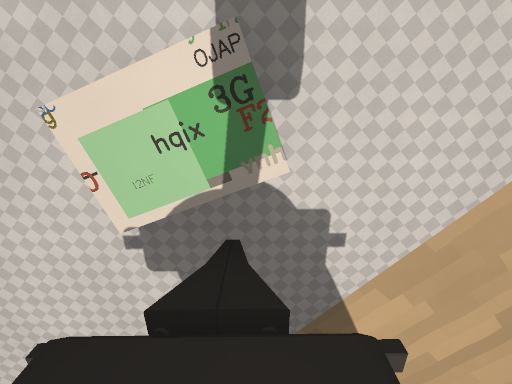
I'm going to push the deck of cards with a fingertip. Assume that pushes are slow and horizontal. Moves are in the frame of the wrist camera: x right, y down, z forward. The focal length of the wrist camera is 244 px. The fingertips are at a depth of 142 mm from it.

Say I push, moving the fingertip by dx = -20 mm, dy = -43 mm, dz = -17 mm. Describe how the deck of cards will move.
It slides along with almost no turn.

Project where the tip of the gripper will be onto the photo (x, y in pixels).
[190, 174]

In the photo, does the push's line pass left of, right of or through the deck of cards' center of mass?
Through it

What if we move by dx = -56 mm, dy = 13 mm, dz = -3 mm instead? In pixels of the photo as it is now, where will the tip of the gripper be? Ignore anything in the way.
[134, 274]

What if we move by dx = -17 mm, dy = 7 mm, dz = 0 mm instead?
[204, 263]

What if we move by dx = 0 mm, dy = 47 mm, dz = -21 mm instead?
[229, 356]
